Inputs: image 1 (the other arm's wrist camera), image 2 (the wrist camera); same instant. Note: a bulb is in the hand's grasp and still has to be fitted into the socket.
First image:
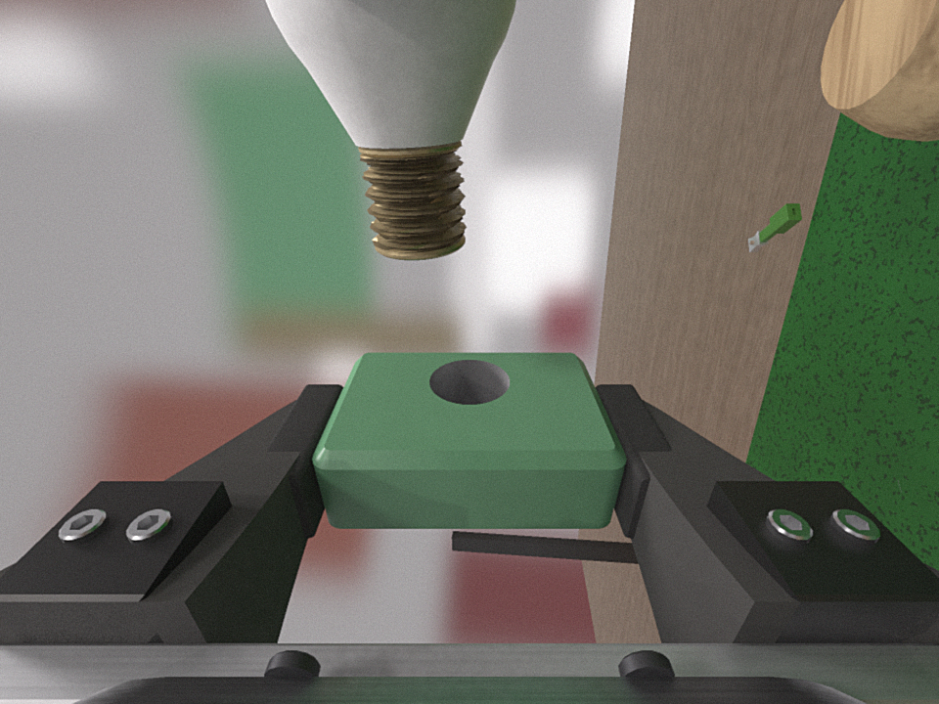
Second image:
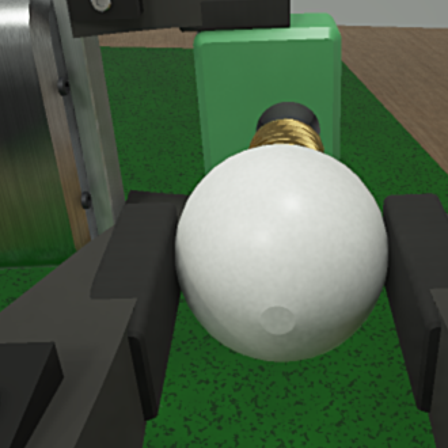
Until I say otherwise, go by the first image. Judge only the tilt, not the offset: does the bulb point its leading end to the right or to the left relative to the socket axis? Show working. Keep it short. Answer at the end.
Leading end at [420, 245]
30 mm back along its center line: [399, 39]
If it were straight, that would be at [408, 40]
The difference has a component of 8.6 px to the left
At about 7.0 px/mm, that's 8.6 / 7.0 = 1.2 mm
Its back end leans asin(1.2 / 30) = 2° that way, so its leading end points to the right
=> right
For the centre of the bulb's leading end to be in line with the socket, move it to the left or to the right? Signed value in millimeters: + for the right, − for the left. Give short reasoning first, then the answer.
Leading end at [420, 245], socket at [469, 380]
Gap along the axis ≈ 30.2 mm
Pushed straight in, it lands at [428, 383]
Its miss has a component of 40.7 px to the left
Scale that way ≈ 4.59 px/mm
Offset = 40.7 / 4.59 = 8.9 mm
=> +8.9
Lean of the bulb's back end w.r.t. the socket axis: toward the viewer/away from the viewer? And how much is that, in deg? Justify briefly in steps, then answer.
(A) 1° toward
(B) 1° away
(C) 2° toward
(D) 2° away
If it were straight, the bulb would be seen about 74° from end-on
It's seen about 72° from end-on
Its back end leans 74 - 72 = 2° toward the viewer, so its leading end points away from the viewer
=> C
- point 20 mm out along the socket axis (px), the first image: [469, 295]
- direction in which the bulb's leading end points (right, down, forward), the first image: [0.04, 0.84, 0.54]
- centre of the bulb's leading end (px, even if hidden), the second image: [286, 152]
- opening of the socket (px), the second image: [288, 131]
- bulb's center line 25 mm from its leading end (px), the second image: [283, 210]
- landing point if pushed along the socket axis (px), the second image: [282, 101]
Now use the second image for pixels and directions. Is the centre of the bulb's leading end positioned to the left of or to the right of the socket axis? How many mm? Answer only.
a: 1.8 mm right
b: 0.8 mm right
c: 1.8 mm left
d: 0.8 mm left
d
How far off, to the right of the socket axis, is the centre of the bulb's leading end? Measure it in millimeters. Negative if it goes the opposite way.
-0.8
